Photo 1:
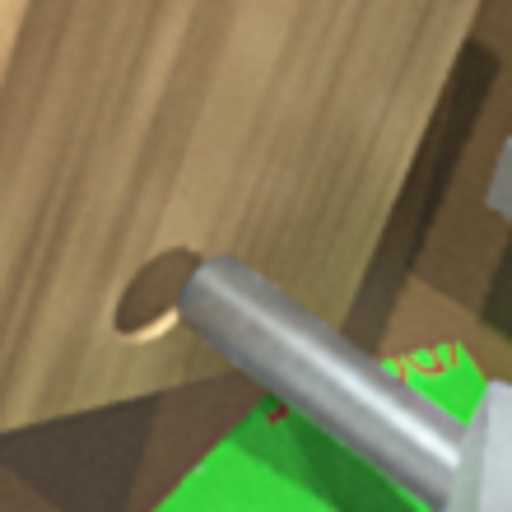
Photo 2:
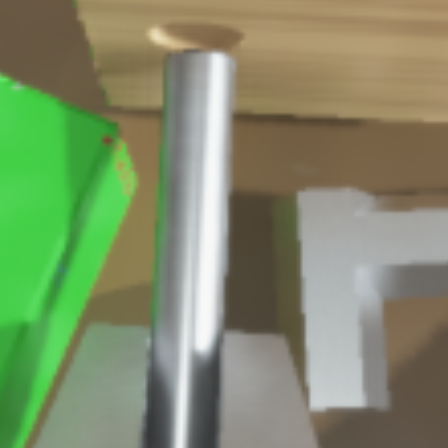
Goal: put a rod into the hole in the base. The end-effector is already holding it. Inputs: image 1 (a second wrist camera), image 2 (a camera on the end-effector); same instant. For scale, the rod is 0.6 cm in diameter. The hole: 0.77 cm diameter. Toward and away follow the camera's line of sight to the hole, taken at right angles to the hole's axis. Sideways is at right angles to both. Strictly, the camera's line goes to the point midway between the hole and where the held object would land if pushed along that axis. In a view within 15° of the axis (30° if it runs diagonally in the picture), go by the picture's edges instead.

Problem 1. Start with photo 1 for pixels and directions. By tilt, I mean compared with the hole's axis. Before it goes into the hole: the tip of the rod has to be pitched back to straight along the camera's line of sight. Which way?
Away from the lens

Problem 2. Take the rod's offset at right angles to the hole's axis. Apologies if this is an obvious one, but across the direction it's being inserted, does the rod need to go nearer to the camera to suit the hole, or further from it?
nearer

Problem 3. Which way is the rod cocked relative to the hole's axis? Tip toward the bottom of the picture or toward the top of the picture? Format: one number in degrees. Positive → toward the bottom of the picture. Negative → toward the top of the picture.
+3

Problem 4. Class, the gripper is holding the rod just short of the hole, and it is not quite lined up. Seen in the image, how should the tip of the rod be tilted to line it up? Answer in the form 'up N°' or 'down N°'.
up 3°

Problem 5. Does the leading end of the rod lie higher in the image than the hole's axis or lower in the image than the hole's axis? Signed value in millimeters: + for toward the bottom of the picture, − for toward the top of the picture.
-2

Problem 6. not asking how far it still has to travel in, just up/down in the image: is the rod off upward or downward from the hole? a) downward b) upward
b
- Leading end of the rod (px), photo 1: [204, 288]
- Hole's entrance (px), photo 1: [159, 294]
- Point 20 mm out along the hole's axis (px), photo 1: [357, 464]
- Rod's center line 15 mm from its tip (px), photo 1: [363, 405]
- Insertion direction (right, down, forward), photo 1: [-0.72, -0.57, 0.40]
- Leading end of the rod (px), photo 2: [200, 56]
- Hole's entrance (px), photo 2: [197, 37]
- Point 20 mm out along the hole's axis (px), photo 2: [182, 275]
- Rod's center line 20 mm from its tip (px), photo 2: [188, 291]
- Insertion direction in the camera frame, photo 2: [0.06, -0.98, 0.17]
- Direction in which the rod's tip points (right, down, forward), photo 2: [0.05, -1.00, 0.08]
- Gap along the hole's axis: 0 mm
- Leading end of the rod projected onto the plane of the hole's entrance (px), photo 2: [200, 51]
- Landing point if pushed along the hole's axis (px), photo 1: [200, 284]
